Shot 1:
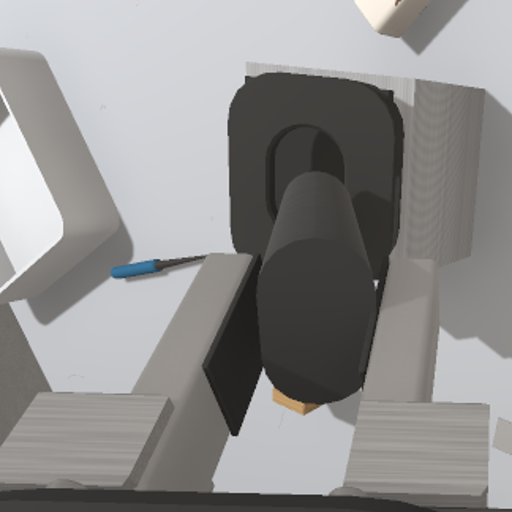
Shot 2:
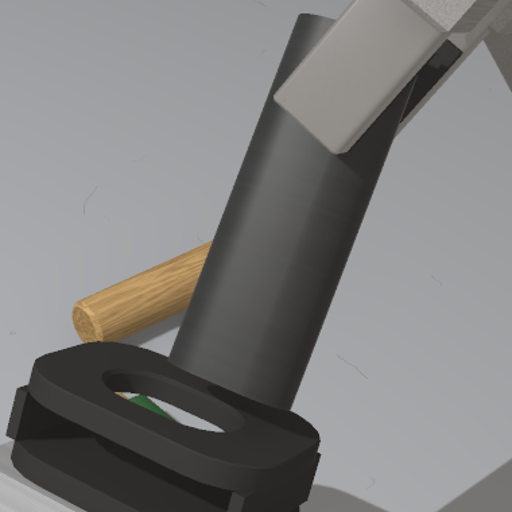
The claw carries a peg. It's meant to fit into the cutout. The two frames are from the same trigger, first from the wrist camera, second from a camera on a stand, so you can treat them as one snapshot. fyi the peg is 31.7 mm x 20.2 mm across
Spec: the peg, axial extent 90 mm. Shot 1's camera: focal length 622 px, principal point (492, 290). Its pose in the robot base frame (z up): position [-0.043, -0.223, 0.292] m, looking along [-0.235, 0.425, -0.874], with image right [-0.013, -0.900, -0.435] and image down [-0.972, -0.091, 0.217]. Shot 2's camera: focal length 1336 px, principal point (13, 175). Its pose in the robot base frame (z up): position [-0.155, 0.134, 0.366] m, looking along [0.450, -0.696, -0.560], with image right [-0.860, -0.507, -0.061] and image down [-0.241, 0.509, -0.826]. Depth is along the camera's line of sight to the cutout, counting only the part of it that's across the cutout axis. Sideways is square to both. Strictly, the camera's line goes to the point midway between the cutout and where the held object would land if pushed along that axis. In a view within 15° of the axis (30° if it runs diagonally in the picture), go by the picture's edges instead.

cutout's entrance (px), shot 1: (306, 184)
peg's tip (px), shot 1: (318, 222)
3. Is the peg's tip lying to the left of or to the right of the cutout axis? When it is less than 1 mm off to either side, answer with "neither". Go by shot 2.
right
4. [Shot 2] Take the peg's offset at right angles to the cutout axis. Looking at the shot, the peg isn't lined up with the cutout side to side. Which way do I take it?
Left
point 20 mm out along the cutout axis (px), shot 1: (287, 192)
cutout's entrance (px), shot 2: (172, 398)
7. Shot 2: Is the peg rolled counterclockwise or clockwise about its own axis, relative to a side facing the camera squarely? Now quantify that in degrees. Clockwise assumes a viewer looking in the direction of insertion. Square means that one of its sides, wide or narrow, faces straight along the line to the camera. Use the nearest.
clockwise, 17°
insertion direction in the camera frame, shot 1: [-0.03, -0.29, 0.96]
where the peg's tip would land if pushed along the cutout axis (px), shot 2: (220, 411)
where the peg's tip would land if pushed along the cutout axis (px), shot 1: (323, 218)
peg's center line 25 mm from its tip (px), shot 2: (265, 287)
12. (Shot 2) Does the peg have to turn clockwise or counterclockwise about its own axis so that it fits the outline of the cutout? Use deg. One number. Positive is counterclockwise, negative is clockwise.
-4
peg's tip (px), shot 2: (228, 384)
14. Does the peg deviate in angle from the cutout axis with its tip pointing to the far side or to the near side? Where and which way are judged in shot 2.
near side
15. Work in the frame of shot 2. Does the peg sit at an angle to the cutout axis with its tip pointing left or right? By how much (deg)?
left, 5°
